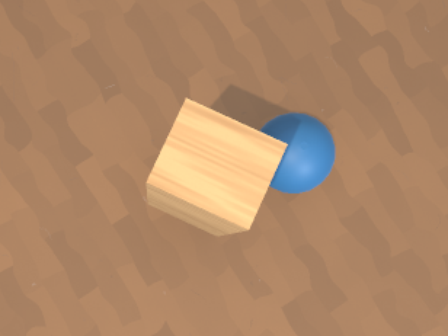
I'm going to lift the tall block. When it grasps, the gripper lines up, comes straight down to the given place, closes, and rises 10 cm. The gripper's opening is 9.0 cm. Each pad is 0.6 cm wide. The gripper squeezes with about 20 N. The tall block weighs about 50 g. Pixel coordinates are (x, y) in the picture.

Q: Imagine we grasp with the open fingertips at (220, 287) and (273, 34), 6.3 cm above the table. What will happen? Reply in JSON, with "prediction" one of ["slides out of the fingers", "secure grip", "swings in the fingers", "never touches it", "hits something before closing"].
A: {"prediction": "secure grip"}
